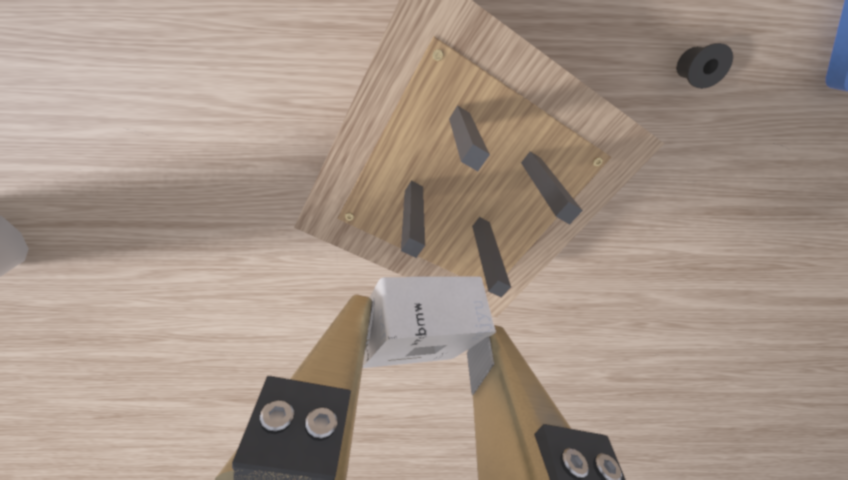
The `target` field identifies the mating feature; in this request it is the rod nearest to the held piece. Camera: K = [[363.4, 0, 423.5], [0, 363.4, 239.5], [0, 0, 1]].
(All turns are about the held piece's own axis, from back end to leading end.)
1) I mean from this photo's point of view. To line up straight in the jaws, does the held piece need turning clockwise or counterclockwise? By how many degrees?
counterclockwise, 4°
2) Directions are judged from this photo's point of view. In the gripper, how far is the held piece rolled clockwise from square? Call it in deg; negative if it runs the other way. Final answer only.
4
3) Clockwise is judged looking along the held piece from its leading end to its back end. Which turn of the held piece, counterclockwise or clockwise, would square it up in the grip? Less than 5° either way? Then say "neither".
neither
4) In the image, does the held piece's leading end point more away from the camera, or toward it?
away
